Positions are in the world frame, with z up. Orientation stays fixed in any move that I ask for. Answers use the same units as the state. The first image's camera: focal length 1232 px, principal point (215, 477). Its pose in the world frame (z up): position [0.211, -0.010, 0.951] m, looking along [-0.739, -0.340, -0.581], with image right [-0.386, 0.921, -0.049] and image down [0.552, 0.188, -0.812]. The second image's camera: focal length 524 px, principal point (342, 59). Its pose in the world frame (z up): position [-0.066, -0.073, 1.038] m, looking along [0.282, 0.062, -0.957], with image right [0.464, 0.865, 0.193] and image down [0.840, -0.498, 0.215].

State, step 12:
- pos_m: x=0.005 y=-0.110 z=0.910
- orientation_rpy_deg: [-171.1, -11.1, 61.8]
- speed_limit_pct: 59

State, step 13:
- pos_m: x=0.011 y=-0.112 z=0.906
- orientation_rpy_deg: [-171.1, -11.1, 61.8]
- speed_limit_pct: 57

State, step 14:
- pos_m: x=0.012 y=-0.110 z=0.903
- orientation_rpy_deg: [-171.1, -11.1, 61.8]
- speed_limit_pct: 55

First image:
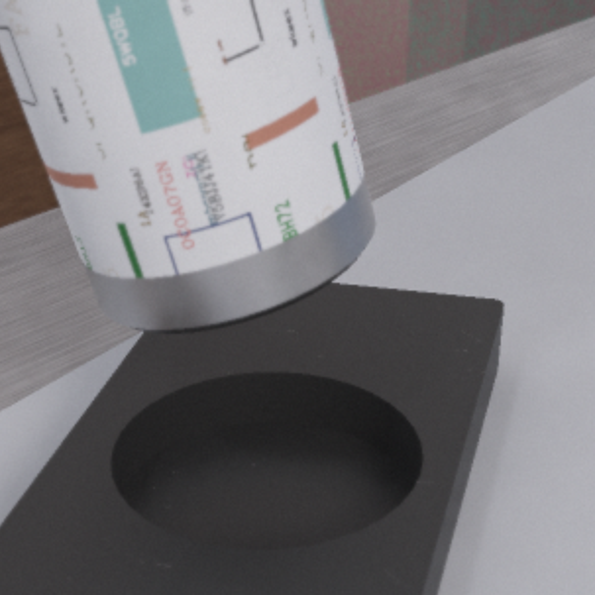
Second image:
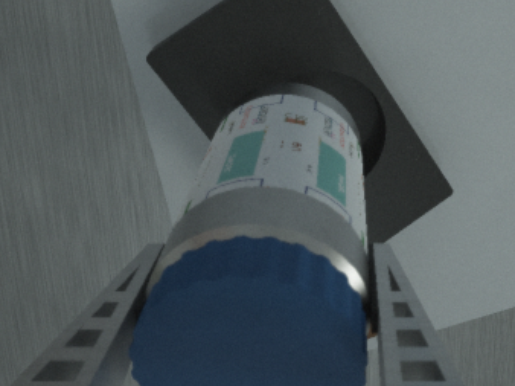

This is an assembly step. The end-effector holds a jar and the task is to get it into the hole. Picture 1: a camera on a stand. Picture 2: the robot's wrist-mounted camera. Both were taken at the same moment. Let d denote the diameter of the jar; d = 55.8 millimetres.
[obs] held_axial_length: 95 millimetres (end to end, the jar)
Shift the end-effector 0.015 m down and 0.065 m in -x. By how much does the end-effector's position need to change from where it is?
x=-0.065 y=0.000 z=-0.015

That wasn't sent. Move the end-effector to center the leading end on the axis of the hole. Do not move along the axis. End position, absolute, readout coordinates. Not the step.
x=0.028 y=-0.099 z=0.903
